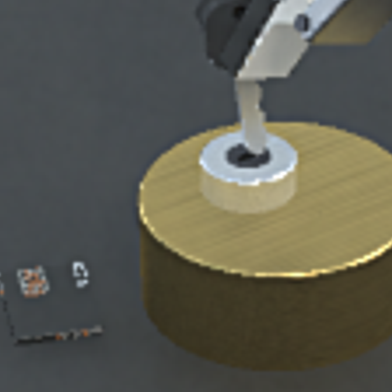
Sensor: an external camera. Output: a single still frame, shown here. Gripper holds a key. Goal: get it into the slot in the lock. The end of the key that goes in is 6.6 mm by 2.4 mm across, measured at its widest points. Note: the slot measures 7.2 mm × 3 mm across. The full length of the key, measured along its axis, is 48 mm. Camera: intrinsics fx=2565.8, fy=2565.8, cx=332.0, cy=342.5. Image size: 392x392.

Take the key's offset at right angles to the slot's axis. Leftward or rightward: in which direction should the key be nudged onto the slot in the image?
Leftward
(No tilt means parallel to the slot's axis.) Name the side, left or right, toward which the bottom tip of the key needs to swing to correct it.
left
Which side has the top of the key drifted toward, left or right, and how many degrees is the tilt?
Left, 7°
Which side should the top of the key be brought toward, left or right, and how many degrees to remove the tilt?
Right, 7°
